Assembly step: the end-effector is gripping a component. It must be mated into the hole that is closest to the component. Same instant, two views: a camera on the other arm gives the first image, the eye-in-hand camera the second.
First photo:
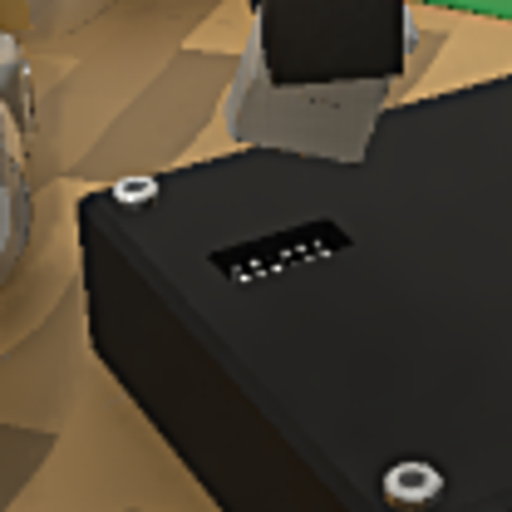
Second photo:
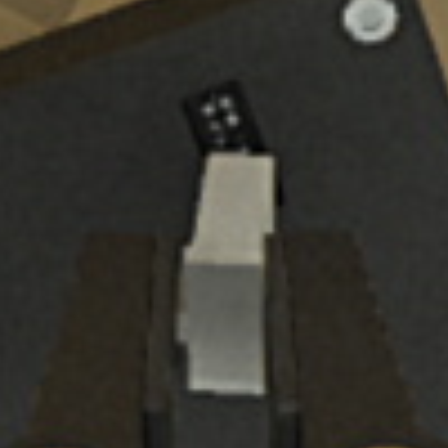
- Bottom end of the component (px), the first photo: (291, 137)
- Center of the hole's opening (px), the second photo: (233, 151)
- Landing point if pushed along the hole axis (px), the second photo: (240, 166)
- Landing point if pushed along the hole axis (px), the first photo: (296, 244)
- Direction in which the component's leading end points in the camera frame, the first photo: [-0.35, 0.80, 0.49]
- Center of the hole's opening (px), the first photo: (281, 249)
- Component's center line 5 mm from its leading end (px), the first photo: (305, 100)

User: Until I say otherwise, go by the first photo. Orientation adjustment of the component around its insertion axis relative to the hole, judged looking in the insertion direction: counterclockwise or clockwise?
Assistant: counterclockwise
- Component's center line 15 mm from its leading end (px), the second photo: (227, 313)

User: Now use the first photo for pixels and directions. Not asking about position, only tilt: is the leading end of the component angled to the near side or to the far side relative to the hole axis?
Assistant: Far side

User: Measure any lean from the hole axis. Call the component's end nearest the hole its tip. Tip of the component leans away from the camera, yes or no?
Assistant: Yes

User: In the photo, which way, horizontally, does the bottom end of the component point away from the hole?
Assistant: Left

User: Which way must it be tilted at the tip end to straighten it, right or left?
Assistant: right
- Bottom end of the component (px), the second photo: (242, 211)
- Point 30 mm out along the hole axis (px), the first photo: (269, 6)
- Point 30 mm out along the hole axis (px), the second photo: (236, 256)
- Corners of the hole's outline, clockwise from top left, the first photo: (204, 254), (327, 216), (357, 244), (232, 283)

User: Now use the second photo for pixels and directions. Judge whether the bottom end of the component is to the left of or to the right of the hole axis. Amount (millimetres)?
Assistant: Right, 0.7 mm

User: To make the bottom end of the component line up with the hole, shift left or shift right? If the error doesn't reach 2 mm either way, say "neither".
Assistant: neither

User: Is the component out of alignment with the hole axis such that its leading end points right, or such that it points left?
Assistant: Right

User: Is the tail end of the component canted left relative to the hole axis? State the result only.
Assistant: Yes
